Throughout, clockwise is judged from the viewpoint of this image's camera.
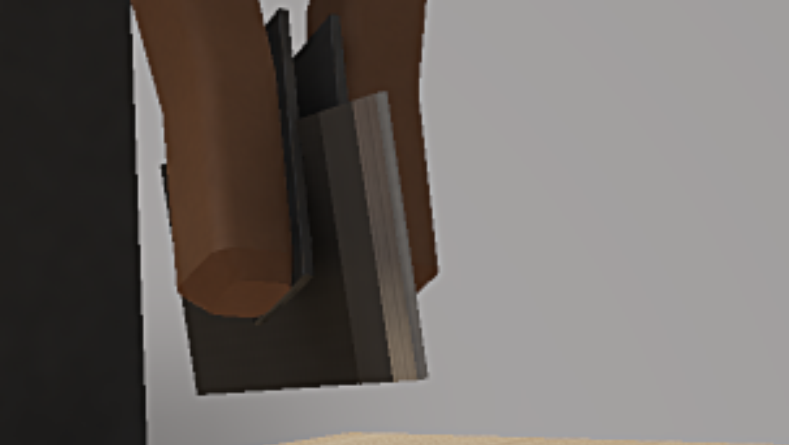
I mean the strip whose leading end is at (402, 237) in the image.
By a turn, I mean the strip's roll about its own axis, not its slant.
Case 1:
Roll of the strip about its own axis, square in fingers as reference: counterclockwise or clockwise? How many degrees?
counterclockwise, 14°
